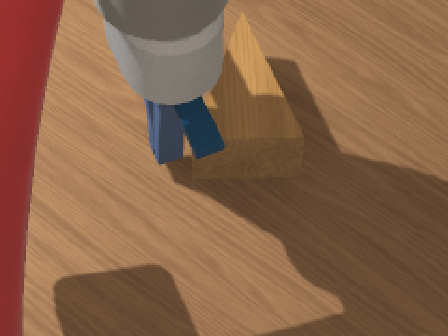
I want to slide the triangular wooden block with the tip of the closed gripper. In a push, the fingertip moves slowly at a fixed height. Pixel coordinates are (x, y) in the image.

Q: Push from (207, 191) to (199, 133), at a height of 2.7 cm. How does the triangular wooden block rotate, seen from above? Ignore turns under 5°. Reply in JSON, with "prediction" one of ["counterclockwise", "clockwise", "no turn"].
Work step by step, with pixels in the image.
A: In the image, it goes mostly up.
The center of mass is at (245, 115). Projected to the push's height, it's at (245, 108).
The push's line passes left of the center of mass.
Pushing up, left of the center of mass, turns it clockwise.
Answer: {"prediction": "clockwise"}
